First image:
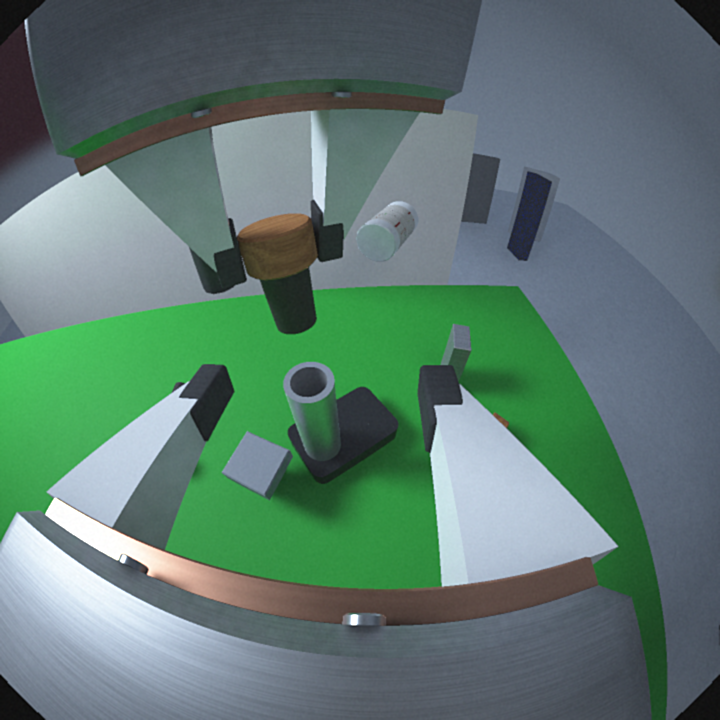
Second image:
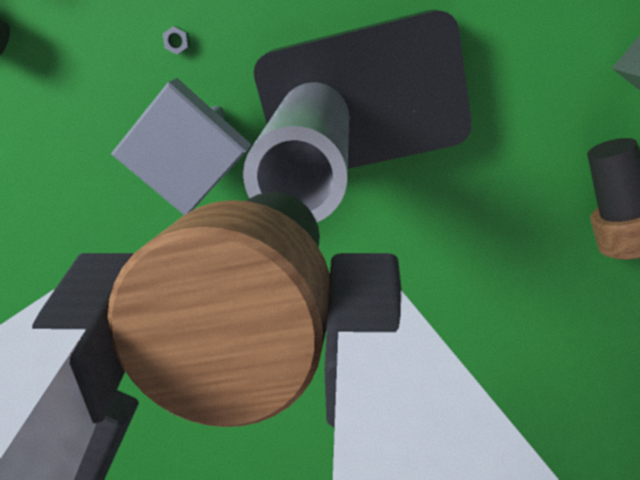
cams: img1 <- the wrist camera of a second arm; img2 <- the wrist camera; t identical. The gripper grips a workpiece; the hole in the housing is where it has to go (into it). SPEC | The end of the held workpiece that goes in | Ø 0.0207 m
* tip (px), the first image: (296, 321)
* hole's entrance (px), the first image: (308, 381)
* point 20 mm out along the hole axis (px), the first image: (303, 357)
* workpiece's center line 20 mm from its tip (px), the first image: (286, 283)
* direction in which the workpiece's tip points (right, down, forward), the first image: [0.08, 0.71, 0.69]
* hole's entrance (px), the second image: (295, 177)
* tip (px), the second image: (274, 236)
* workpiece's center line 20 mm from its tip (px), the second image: (254, 268)
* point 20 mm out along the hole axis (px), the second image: (287, 202)
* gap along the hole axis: 44 mm
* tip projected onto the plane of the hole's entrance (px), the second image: (294, 174)
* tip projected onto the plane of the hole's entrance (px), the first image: (308, 380)
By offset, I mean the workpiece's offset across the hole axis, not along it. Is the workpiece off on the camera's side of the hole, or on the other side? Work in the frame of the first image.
the other side
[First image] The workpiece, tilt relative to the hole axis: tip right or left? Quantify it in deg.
right, 4 degrees
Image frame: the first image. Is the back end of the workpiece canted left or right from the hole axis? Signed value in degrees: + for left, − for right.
+4
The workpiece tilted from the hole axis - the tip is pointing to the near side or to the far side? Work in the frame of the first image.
near side
